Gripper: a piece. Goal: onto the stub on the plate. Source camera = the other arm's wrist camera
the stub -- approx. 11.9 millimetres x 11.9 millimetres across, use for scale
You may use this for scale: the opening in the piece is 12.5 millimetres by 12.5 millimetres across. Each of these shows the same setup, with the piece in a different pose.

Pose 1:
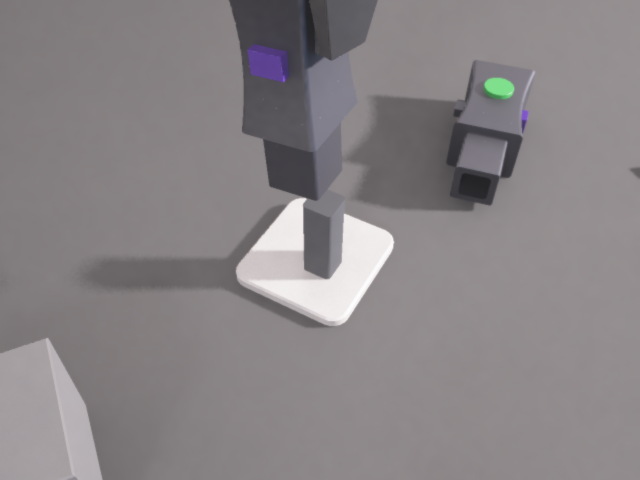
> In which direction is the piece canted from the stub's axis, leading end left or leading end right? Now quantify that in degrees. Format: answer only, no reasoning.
right, 3 deg
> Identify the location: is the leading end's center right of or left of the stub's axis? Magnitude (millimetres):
left, 6.1 mm
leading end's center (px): (306, 177)
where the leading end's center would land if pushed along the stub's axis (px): (306, 215)

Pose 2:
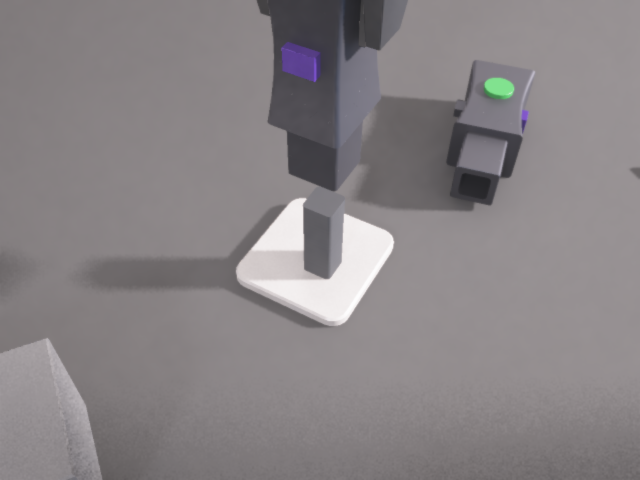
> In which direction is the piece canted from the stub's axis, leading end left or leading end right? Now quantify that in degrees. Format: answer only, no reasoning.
0 deg
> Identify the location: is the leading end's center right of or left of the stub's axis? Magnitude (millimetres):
0.0 mm
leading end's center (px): (324, 166)
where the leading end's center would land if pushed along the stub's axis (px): (323, 201)

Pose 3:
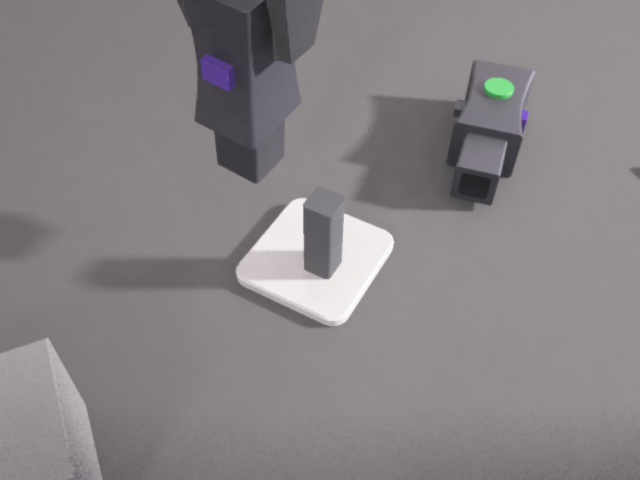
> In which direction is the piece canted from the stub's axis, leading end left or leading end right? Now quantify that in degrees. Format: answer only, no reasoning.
left, 2 deg
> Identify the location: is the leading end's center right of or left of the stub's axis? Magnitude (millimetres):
left, 25.7 mm
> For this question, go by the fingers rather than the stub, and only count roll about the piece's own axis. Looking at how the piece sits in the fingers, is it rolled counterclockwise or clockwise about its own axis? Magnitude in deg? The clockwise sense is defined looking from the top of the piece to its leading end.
0 deg
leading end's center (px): (251, 159)
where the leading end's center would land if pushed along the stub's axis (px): (251, 165)

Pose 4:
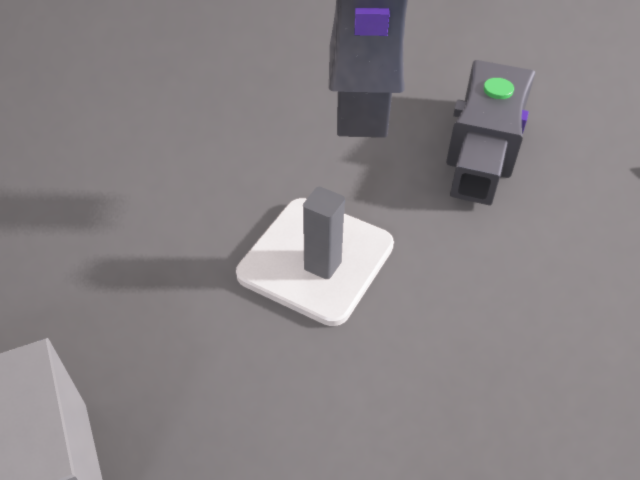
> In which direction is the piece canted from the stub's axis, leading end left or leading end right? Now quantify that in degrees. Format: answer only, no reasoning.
0 deg
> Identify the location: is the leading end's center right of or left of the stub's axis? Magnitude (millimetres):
right, 12.5 mm
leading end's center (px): (361, 121)
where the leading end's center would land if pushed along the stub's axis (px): (360, 145)

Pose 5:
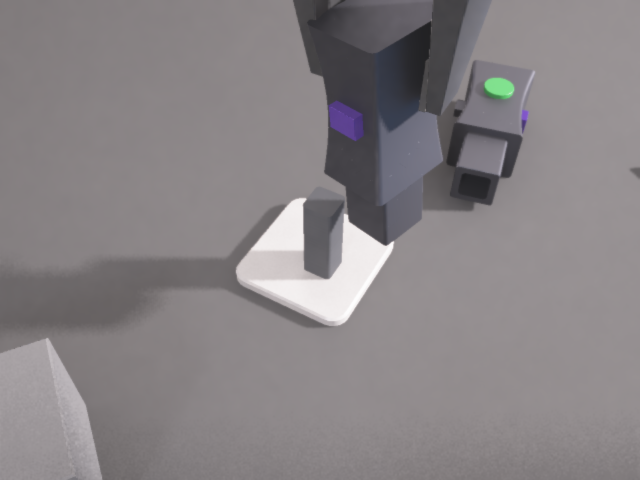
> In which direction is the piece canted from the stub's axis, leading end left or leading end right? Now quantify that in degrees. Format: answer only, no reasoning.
right, 6 deg
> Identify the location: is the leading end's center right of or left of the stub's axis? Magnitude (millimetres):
right, 21.6 mm
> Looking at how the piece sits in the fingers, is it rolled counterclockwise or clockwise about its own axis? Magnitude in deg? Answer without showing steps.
clockwise, 18 deg
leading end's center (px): (385, 219)
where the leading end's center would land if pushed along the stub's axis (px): (384, 225)
